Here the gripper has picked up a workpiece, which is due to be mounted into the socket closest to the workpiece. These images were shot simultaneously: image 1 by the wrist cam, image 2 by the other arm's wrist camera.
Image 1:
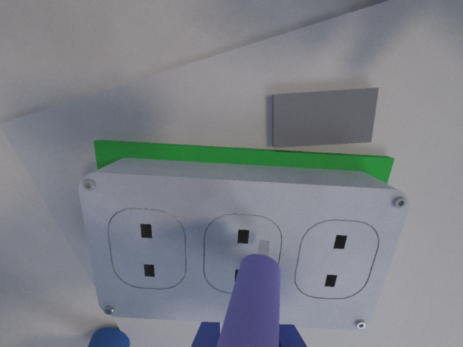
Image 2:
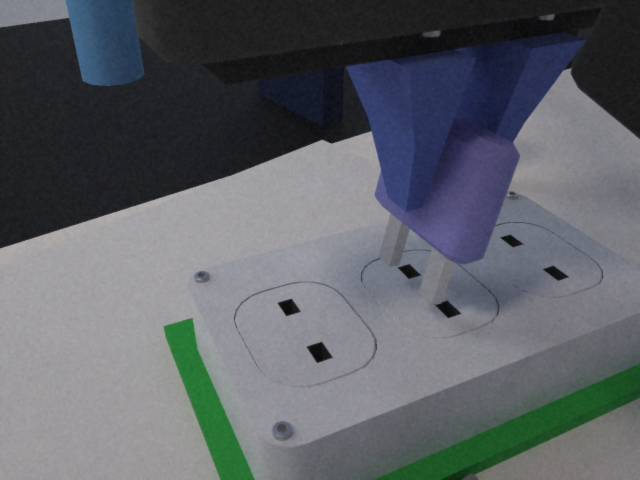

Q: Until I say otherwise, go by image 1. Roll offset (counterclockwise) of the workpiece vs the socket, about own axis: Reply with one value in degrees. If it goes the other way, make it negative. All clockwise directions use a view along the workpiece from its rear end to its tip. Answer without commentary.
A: 2
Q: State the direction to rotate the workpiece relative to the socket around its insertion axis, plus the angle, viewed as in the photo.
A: clockwise, 2°
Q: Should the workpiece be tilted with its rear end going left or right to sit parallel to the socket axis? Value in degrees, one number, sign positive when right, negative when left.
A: 13
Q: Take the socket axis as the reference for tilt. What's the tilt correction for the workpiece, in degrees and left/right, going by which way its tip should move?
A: 13° left
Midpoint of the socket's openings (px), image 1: [241, 256]
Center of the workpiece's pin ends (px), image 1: [262, 267]
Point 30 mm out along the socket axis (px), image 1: [244, 317]
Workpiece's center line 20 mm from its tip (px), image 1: [257, 307]
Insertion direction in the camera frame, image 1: [0.02, -0.30, 0.95]
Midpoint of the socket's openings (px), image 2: [427, 289]
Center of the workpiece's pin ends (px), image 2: [407, 280]
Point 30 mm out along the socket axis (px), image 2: [437, 209]
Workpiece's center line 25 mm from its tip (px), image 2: [430, 207]
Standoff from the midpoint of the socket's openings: 7.4 mm
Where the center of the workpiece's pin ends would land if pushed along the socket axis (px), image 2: [406, 298]
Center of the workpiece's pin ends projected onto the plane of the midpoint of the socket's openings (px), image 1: [260, 255]
